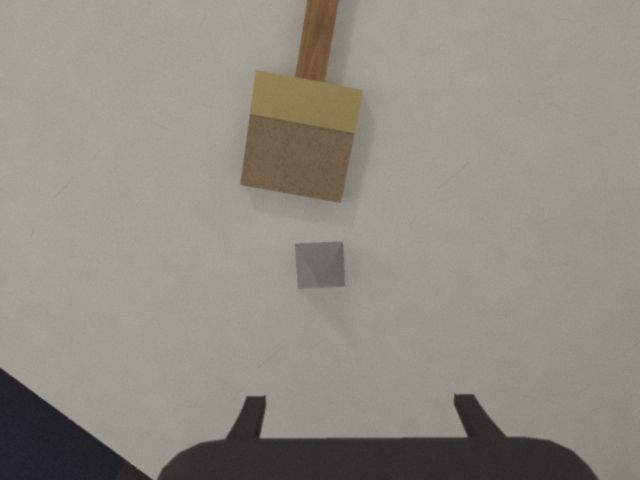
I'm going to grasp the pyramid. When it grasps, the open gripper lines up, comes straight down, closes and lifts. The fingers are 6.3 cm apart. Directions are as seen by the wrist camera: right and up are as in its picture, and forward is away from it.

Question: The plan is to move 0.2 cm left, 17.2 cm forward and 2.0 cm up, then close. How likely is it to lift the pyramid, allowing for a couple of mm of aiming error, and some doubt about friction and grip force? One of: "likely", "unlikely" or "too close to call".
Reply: unlikely

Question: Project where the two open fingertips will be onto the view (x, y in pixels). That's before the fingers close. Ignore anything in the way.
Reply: (290, 290) and (383, 289)

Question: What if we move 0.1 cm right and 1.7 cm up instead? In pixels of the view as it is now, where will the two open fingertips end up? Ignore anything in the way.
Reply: (268, 350) and (455, 348)

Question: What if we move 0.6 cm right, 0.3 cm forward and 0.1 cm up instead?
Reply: (285, 393) and (469, 392)

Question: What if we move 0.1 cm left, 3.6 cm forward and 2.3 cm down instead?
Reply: (273, 428) and (427, 427)

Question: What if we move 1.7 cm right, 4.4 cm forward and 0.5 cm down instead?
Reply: (316, 379) and (465, 378)

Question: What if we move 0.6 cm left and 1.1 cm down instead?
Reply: (247, 431) and (434, 430)

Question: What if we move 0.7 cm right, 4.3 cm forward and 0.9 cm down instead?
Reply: (294, 389) and (444, 388)

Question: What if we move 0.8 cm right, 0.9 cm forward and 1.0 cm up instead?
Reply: (290, 363) and (468, 362)
